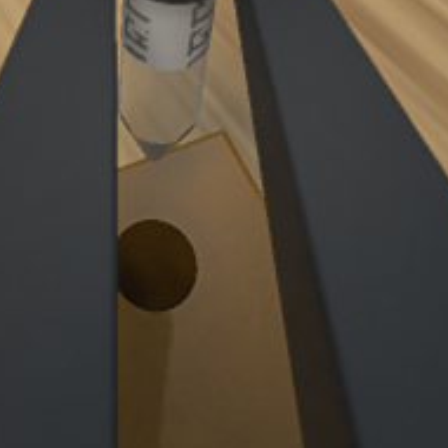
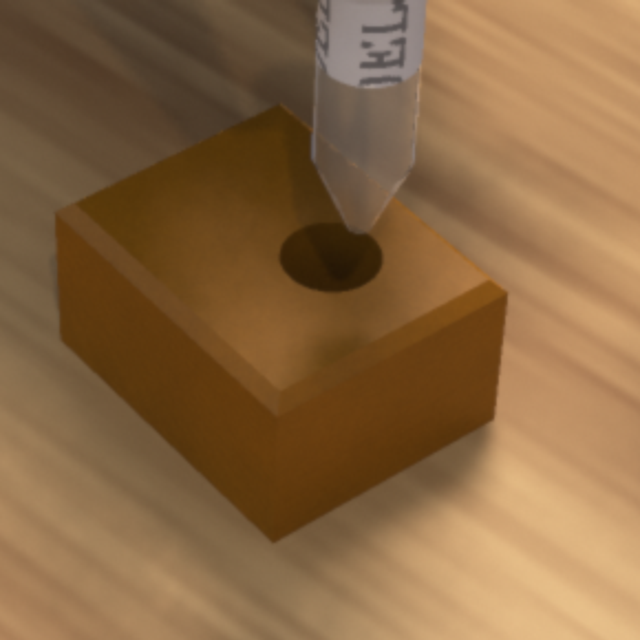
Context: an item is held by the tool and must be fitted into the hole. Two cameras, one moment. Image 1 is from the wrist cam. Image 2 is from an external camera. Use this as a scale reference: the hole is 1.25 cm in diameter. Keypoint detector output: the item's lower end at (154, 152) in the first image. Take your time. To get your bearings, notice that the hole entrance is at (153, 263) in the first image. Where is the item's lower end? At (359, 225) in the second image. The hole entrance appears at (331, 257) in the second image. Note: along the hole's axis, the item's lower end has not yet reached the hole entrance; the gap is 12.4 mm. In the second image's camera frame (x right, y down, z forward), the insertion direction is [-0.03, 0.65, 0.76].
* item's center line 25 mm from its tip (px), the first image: (165, 30)
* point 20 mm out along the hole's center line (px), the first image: (162, 178)
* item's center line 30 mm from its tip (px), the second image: (371, 13)
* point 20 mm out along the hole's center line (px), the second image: (337, 126)
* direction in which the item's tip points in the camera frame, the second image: [-0.03, 0.65, 0.76]
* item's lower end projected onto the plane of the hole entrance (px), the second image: (354, 305)
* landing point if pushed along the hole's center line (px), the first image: (149, 202)

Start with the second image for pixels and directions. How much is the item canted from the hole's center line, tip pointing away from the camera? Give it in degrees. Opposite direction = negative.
0.0

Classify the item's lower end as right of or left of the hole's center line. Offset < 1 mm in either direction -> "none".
right

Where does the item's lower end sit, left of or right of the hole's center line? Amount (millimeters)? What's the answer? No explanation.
right, 3.1 mm

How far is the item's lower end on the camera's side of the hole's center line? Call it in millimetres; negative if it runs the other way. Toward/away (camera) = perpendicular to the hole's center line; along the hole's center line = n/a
8.2

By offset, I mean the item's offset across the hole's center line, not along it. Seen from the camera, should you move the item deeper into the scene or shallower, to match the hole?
Deeper
